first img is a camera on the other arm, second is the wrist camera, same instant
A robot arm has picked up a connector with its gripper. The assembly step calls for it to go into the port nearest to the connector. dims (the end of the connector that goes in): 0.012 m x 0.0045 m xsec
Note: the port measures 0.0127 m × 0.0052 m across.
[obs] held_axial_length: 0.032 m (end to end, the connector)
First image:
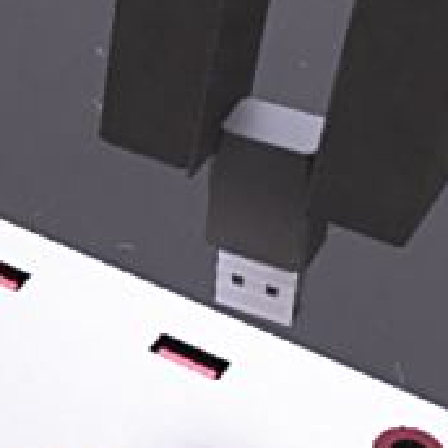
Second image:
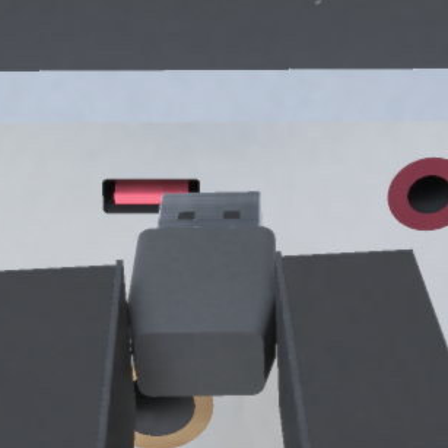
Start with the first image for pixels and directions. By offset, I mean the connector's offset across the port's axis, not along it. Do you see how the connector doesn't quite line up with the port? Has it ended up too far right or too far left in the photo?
It's ended up too far right.
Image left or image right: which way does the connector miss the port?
Image right
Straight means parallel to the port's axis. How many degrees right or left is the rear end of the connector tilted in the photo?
3.0° left.
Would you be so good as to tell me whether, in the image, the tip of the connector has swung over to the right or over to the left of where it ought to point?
It has swung 3.0° over to the right.
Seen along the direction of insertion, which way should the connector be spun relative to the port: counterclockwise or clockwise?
It should be spun clockwise.
